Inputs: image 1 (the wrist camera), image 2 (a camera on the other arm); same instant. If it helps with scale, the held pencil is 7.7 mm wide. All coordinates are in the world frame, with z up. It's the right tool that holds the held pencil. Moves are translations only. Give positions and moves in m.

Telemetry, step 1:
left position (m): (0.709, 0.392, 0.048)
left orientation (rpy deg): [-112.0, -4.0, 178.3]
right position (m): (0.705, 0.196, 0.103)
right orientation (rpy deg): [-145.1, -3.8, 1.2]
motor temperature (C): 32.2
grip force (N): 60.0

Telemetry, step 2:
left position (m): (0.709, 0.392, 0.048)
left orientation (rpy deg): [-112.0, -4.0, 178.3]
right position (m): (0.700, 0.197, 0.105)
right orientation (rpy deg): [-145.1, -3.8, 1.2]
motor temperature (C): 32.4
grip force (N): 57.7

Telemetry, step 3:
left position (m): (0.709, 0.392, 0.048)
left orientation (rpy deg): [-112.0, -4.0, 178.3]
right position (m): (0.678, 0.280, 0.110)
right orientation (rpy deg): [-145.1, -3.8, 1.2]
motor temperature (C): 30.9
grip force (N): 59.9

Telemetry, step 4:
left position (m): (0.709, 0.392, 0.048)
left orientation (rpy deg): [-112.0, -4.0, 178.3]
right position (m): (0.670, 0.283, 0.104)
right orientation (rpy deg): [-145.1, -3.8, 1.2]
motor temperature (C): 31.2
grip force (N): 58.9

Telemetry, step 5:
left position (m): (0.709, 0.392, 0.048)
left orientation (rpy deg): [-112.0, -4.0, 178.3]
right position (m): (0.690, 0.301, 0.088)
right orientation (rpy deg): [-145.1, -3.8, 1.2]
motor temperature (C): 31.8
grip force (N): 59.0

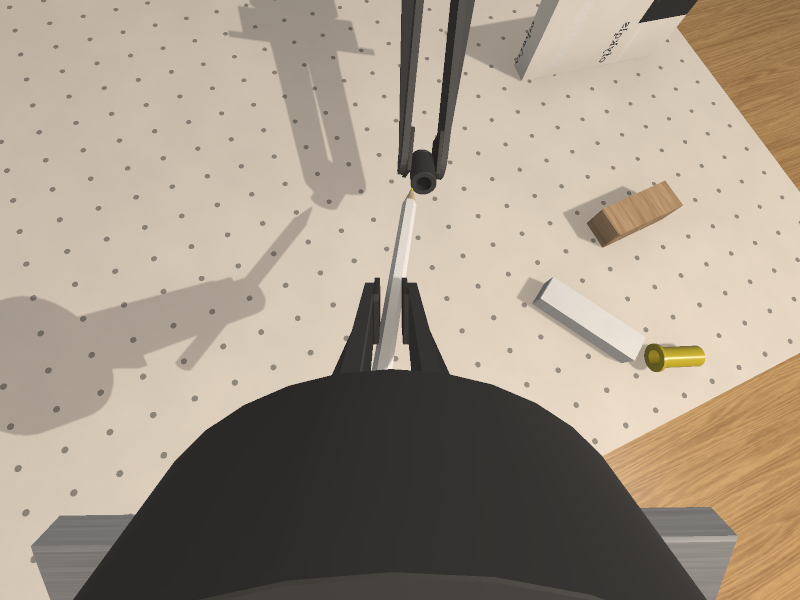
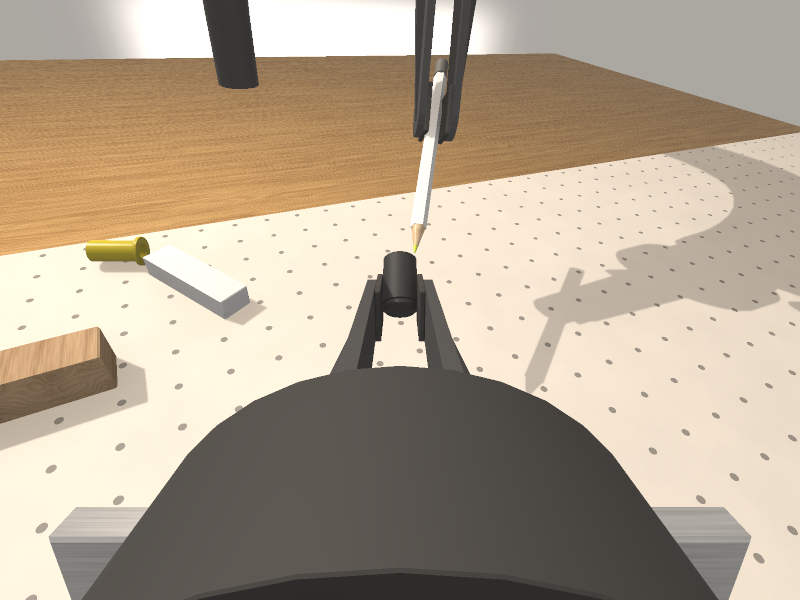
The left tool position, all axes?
(0.709, 0.392, 0.048)

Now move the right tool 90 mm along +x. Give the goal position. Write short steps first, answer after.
Now at (0.690, 0.301, 0.088)
Move by (0.090, 0.000, 0.000)
x: 0.690 + 0.090 = 0.780
y: 0.301 + 0.000 = 0.301
z: 0.088 + 0.000 = 0.088
So: (0.780, 0.301, 0.088)
